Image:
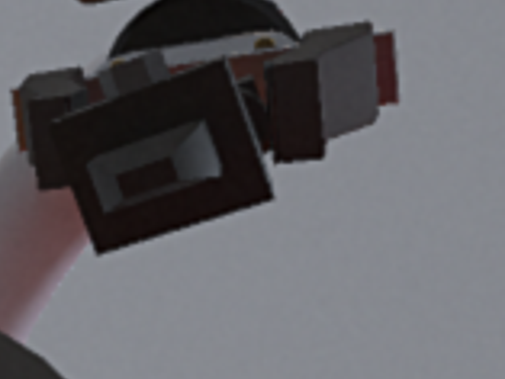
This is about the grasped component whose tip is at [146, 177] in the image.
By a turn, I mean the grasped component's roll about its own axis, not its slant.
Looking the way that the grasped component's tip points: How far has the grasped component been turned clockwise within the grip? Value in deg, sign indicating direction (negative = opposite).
13

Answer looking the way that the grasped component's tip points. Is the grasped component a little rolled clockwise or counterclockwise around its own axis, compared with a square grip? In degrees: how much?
clockwise, 13°
